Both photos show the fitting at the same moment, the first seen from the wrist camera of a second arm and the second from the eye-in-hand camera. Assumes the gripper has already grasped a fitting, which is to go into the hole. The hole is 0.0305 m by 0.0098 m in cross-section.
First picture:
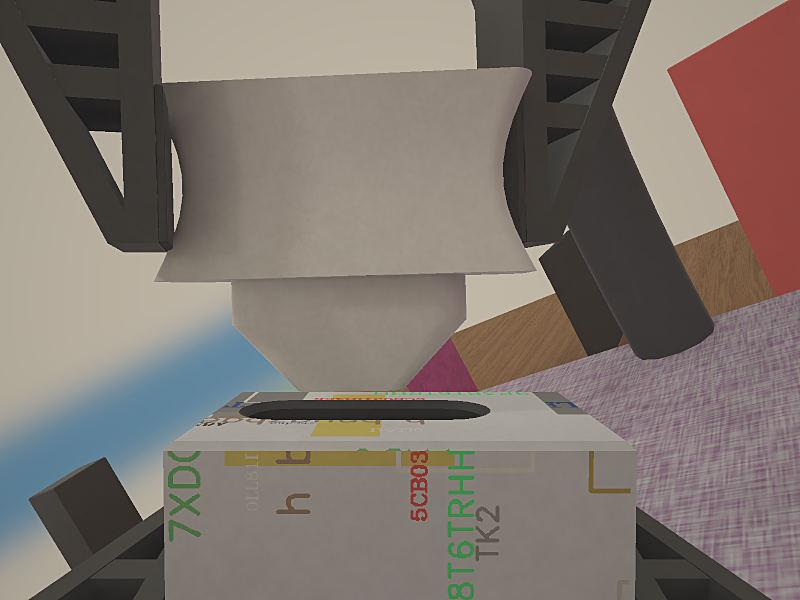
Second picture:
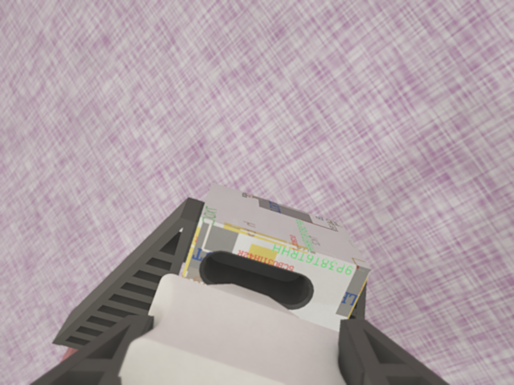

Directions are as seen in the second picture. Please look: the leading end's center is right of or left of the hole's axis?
Left
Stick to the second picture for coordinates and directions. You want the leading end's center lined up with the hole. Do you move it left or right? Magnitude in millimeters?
Right, 3 mm
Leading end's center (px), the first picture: [351, 388]
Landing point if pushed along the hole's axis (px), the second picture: [248, 289]
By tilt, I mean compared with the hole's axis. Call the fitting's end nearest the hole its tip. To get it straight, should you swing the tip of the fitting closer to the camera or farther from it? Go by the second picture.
closer
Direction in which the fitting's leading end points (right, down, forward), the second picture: [-0.01, -0.27, 0.96]
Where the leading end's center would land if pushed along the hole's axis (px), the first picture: [351, 414]
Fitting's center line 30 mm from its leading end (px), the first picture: [344, 146]
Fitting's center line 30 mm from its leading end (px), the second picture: [246, 379]
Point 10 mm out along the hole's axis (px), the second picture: [258, 301]
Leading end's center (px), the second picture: [248, 296]
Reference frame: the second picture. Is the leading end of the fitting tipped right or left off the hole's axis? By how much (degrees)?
Right, 1°
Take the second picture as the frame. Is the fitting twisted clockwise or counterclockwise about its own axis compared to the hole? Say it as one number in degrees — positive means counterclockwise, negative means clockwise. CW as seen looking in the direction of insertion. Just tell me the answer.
-3
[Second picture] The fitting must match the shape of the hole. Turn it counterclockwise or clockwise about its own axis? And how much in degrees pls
Counterclockwise, 3°
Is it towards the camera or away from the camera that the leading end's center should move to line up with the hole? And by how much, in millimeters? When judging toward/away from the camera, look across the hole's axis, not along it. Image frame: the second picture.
Towards, 3 mm
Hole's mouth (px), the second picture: [257, 281]
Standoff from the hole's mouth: 3 mm
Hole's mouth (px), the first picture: [365, 409]
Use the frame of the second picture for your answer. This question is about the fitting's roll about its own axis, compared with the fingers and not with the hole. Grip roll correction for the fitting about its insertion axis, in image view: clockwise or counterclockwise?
counterclockwise
